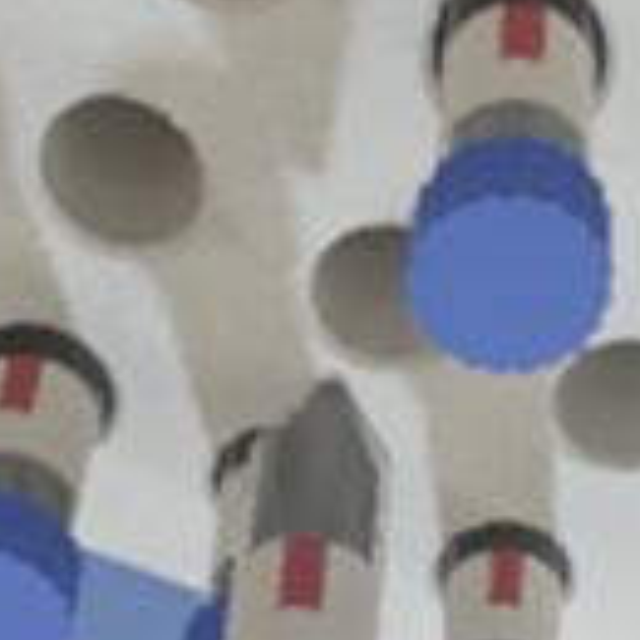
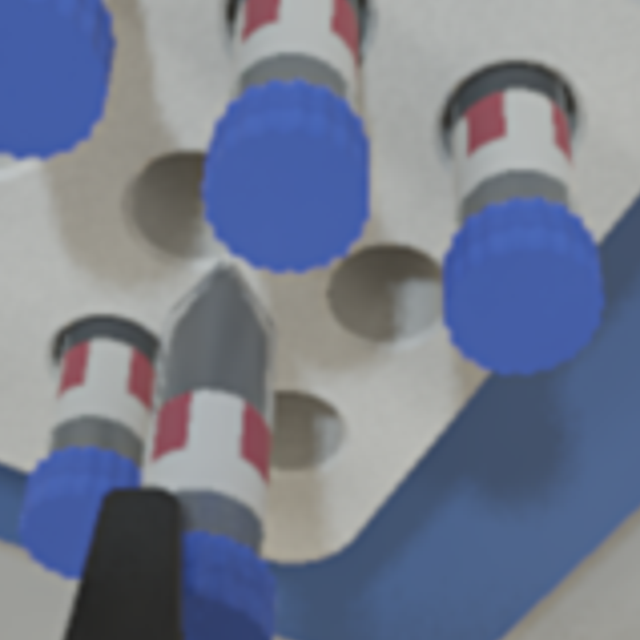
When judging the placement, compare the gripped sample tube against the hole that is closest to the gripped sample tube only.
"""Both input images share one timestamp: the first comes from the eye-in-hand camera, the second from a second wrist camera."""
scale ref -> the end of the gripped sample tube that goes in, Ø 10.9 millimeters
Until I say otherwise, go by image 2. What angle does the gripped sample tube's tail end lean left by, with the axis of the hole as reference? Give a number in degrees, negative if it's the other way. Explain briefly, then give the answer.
Leading end at (226, 271)
30 mm back along its center line: (204, 496)
If it were straight, that would be at (206, 498)
The difference has a component of 2.3 px left
At about 11.6 px/mm, that's 2.3 / 11.6 = 0.2 mm
Its tail end leans asin(0.2 / 30) = 0° that way
=> 0
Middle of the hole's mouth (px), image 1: (386, 299)
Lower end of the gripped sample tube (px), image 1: (329, 384)
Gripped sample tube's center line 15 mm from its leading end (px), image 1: (315, 517)
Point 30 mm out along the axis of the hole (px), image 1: (362, 559)
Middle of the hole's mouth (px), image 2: (192, 212)
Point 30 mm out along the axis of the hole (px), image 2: (169, 422)
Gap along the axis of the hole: 9.8 mm
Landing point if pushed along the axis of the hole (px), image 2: (232, 207)
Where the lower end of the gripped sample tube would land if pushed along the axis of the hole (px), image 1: (339, 305)
